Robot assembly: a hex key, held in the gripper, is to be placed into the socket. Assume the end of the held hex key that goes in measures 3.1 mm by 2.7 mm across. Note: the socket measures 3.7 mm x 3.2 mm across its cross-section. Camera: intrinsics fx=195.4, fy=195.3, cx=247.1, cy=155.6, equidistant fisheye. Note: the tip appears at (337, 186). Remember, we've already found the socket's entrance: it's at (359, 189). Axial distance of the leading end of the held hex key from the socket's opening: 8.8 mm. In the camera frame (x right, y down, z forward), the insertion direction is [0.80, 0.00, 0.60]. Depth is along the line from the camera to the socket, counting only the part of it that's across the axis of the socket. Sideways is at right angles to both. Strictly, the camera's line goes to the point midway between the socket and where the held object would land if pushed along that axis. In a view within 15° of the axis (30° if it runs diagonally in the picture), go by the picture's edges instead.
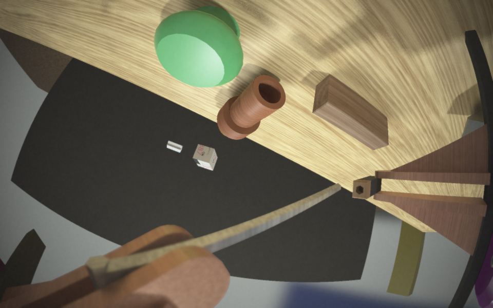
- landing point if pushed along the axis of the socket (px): (347, 184)
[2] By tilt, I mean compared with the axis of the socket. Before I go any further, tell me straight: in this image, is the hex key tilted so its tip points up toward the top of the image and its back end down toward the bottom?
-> Yes
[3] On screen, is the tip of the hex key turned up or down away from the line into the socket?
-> up
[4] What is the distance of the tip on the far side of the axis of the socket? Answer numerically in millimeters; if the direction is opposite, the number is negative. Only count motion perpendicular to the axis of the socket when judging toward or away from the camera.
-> +4.6
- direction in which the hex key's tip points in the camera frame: [0.70, -0.02, 0.72]
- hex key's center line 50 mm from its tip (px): (237, 233)
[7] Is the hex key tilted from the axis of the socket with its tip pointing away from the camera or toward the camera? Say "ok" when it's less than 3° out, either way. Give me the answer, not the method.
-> away
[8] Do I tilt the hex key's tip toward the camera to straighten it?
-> Yes.
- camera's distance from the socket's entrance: 8.1 cm
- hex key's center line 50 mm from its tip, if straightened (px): (212, 214)
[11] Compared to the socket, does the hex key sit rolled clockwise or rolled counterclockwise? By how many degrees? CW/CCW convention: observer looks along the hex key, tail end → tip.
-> Hard to tell from this view: probably between 23° clockwise and 11° counterclockwise. A closer look or another angle would help.
